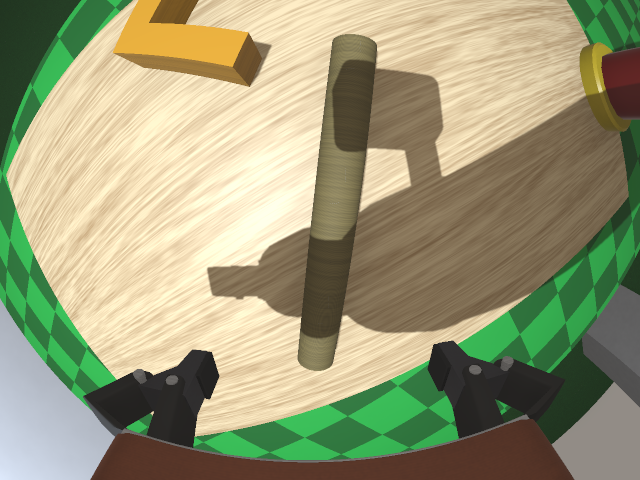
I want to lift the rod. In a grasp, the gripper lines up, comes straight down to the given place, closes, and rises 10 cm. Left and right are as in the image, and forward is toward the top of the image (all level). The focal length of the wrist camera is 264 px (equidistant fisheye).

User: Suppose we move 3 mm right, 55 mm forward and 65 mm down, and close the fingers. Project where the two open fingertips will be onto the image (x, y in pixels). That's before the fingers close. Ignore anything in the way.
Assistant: [247, 203] and [403, 198]

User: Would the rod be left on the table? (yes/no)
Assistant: no

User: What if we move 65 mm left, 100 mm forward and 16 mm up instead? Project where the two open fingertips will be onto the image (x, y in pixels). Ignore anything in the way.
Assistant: [35, 129] and [238, 56]

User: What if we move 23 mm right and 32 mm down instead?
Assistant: [279, 325] and [446, 313]

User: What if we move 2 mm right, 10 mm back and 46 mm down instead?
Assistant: [247, 324] and [400, 318]
